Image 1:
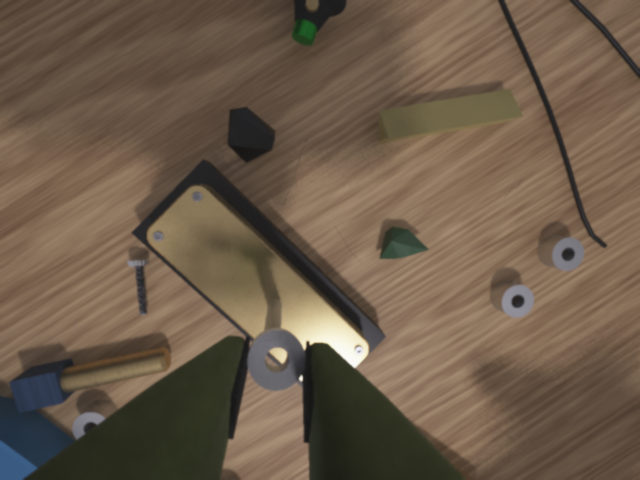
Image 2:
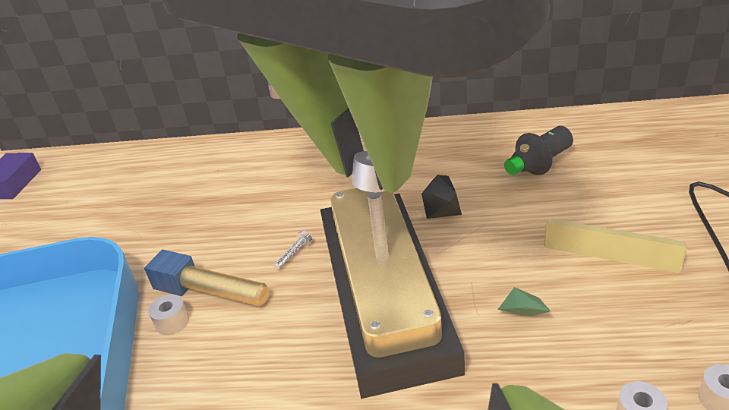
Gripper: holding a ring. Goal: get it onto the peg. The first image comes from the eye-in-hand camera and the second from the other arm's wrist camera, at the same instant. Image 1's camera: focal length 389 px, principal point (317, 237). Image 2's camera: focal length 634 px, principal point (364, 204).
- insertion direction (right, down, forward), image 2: [0.11, 0.80, 0.60]
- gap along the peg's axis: 0.0084 m
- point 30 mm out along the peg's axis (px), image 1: (268, 376)
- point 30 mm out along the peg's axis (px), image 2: (367, 137)
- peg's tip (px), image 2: (374, 194)
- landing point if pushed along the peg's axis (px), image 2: (373, 199)
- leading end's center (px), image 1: (275, 354)
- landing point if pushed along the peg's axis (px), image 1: (276, 344)
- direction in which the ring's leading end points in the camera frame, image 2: [-0.10, 0.89, 0.44]
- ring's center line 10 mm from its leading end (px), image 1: (276, 359)
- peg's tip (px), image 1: (272, 336)
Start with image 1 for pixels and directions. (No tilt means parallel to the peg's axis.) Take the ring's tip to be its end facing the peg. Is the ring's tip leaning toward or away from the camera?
It's leaning away from the camera.
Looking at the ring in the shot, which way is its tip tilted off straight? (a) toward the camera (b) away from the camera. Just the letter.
b
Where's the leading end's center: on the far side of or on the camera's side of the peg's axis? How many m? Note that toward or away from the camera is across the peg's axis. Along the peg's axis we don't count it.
0.0030 m to the far side
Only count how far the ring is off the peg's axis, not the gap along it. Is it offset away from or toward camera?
Away
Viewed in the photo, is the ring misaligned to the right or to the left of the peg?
Right
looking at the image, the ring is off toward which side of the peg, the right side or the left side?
the right side
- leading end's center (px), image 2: (371, 184)
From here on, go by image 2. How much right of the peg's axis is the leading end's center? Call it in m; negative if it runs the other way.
-0.0008
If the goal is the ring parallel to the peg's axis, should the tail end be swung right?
no
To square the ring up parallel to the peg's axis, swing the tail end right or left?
left
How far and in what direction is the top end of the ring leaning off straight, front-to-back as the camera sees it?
10° away from the camera
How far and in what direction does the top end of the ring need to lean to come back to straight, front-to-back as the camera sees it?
10° toward the camera
